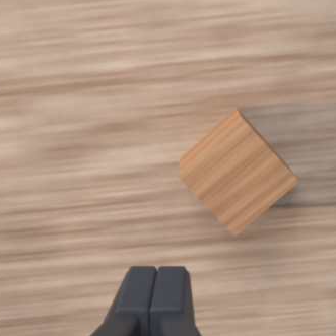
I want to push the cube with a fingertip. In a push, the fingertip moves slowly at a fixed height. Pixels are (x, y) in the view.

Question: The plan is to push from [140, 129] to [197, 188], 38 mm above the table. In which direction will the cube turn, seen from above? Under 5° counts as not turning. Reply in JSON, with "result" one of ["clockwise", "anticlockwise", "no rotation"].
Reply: {"result": "anticlockwise"}
